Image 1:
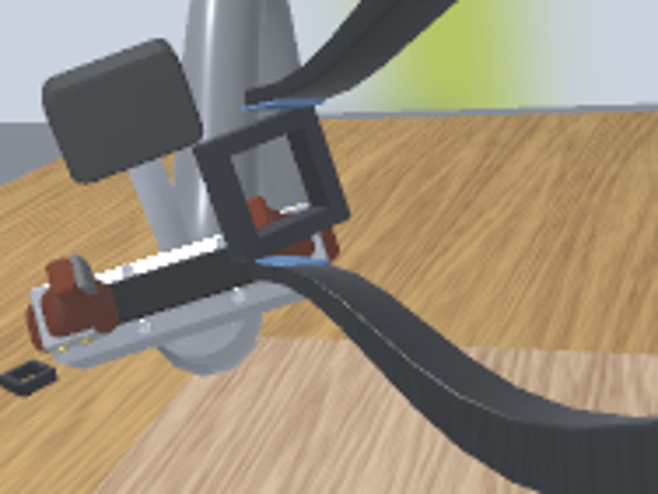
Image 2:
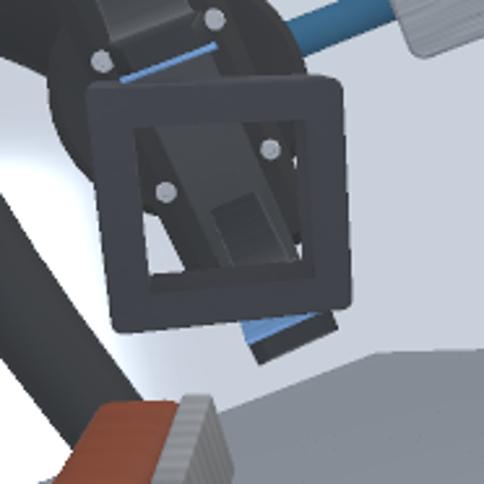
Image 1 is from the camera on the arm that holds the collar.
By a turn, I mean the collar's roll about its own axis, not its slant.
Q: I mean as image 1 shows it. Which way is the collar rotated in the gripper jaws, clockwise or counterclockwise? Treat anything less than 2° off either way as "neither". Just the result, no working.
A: counterclockwise
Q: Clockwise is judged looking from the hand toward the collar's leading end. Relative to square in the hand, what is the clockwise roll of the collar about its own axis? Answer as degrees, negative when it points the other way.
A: -19
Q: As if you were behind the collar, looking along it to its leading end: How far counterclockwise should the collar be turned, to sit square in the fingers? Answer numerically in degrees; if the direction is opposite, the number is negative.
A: -19
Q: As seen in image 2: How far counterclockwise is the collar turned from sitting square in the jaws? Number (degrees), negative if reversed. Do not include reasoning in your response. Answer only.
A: -19
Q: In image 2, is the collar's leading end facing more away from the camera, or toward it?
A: toward
